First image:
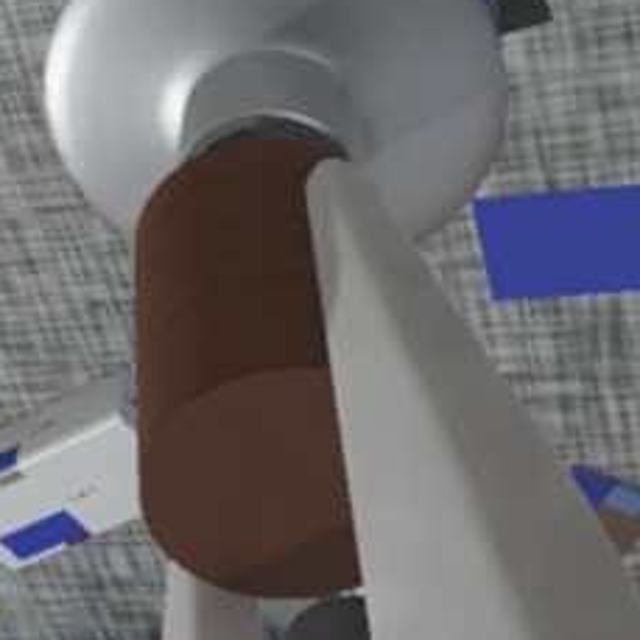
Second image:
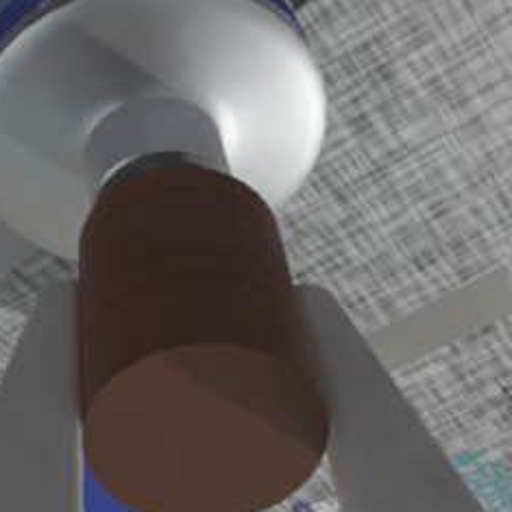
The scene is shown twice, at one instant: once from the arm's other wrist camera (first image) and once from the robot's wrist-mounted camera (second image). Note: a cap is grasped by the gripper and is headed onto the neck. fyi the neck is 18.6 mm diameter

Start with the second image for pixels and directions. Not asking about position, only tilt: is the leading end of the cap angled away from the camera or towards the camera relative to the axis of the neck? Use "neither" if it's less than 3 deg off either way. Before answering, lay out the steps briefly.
If it were straight, the cap would be seen about 44° from end-on
It's seen about 38° from end-on
Its tail end leans 44 - 38 = 6° towards the camera, so its leading end points away from the camera
Final answer: away

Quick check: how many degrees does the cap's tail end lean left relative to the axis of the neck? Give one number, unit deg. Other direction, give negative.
3
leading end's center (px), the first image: (262, 244)
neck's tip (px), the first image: (267, 189)
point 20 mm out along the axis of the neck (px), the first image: (260, 329)
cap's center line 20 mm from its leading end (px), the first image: (283, 392)
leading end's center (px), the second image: (179, 248)
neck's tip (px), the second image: (164, 206)
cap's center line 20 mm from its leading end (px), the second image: (194, 363)
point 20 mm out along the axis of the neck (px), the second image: (190, 322)
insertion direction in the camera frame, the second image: [-0.08, -0.55, 0.83]
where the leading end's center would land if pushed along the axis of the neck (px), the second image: (169, 206)
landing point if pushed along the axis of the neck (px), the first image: (265, 193)
